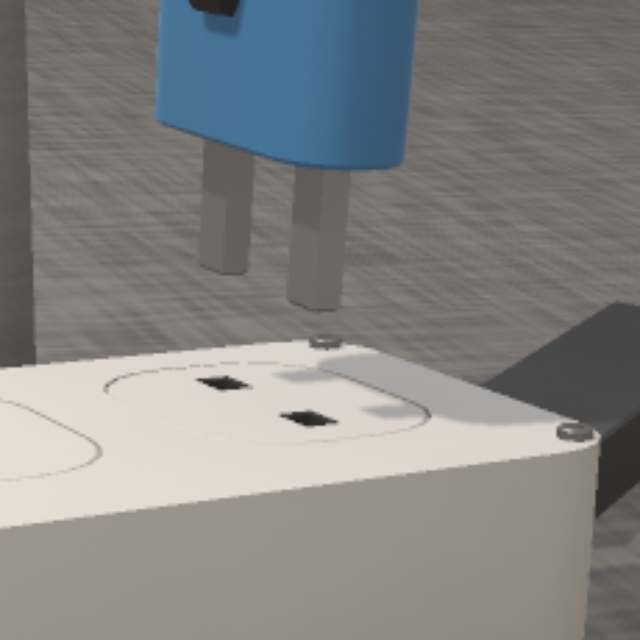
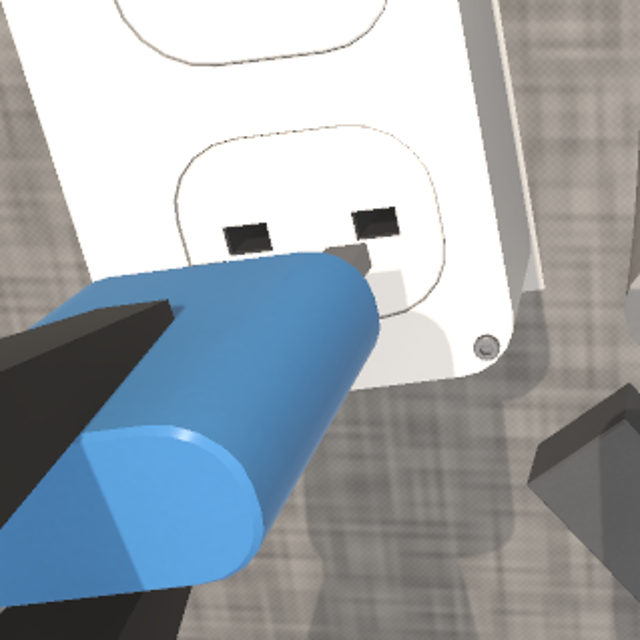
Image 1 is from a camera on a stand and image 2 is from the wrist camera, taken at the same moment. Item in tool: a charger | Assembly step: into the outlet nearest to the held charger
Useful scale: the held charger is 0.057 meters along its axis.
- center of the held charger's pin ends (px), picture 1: (266, 288)
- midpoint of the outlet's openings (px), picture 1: (265, 400)
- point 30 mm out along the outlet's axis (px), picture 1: (269, 163)
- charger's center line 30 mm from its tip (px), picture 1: (282, 42)
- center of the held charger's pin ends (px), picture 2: (280, 264)
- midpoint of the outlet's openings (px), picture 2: (311, 231)
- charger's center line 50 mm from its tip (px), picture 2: (79, 480)
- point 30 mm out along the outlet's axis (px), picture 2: (239, 310)
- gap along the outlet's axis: 0.014 m
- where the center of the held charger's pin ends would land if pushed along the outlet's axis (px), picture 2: (311, 230)
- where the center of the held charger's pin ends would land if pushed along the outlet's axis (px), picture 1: (264, 400)
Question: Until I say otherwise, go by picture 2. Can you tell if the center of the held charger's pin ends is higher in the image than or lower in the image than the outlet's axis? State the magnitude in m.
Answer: 0.000 m
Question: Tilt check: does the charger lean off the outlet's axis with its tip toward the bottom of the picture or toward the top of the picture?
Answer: up
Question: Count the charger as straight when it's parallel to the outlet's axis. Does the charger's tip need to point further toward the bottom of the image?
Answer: Yes
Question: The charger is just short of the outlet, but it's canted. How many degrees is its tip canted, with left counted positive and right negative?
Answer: -2°
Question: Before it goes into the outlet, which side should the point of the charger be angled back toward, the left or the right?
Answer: It should be angled back toward the left.
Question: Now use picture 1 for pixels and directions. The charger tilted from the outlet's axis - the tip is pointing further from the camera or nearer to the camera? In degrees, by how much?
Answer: further, 1°
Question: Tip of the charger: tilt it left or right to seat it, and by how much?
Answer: Right by 3°
